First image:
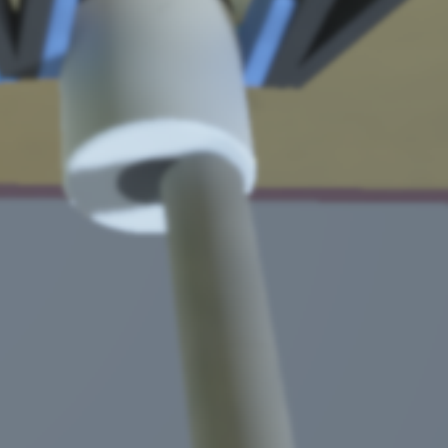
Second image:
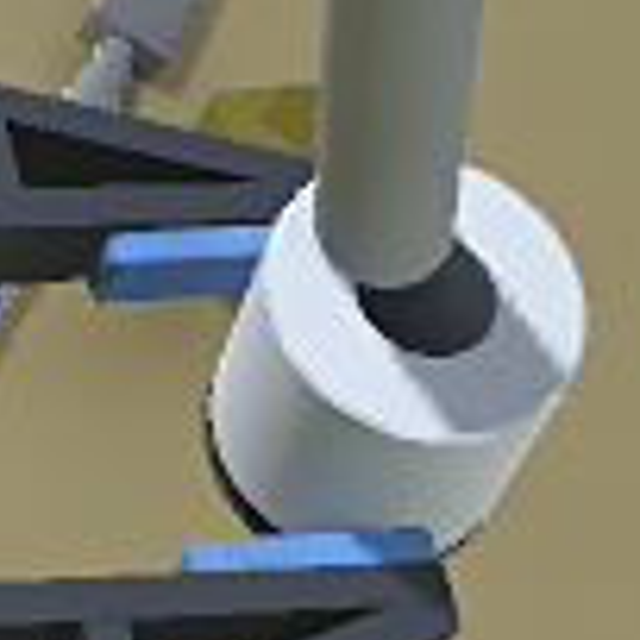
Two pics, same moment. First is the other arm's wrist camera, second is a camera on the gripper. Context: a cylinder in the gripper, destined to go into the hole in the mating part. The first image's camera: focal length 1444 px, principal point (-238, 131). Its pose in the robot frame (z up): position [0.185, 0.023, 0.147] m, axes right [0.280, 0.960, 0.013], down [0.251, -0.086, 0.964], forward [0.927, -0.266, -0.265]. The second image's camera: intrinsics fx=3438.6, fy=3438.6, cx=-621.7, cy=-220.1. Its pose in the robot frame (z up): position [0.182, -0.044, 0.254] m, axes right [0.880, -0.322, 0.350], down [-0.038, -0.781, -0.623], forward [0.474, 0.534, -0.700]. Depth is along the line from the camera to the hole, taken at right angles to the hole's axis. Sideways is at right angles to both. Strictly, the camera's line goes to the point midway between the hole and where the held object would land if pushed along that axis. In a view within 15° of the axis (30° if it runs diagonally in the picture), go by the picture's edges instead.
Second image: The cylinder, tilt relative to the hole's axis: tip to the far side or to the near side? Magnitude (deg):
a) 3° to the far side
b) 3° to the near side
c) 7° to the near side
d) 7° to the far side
d
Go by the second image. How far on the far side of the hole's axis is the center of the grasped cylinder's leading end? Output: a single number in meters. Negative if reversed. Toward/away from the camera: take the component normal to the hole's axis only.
+0.0022
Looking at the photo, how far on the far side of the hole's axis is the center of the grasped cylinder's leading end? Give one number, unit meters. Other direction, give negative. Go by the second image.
+0.0022
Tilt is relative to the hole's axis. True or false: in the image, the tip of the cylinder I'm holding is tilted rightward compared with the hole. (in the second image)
True
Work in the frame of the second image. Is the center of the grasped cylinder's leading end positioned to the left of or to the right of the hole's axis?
left
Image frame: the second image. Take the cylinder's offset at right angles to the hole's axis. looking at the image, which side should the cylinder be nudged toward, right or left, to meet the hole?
right
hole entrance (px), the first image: (157, 181)
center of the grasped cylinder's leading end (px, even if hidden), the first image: (201, 179)
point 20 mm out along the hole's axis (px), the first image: (172, 353)
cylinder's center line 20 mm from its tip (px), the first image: (224, 330)
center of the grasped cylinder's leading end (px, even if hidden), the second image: (383, 230)
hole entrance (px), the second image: (426, 292)
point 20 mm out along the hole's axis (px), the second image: (506, 135)
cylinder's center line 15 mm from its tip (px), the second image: (392, 123)
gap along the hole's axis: 0.0007 m
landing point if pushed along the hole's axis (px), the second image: (381, 235)
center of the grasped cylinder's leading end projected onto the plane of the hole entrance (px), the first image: (201, 174)
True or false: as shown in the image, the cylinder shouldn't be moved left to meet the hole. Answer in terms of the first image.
False
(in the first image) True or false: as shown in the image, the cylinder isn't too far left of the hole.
True
